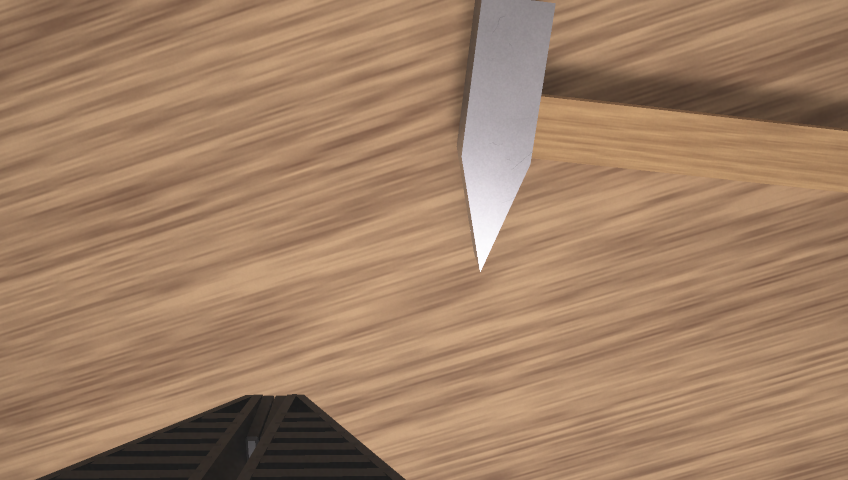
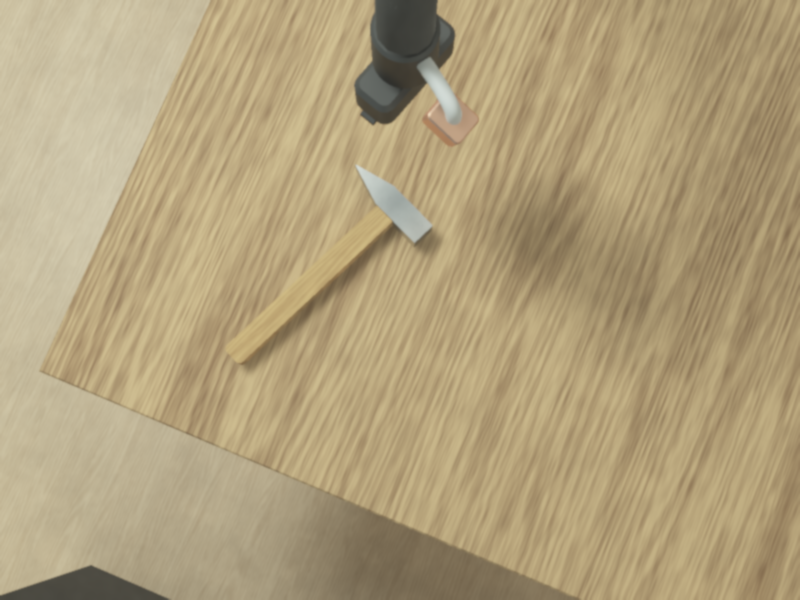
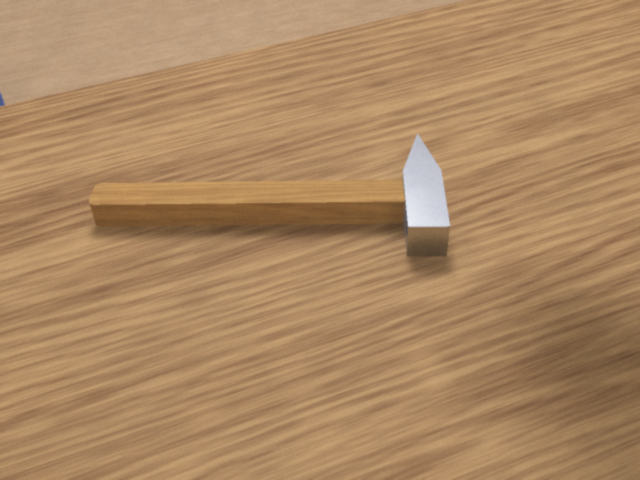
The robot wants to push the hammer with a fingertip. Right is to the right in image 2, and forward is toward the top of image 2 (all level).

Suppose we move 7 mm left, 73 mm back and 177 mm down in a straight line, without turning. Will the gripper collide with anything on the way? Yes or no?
Yes
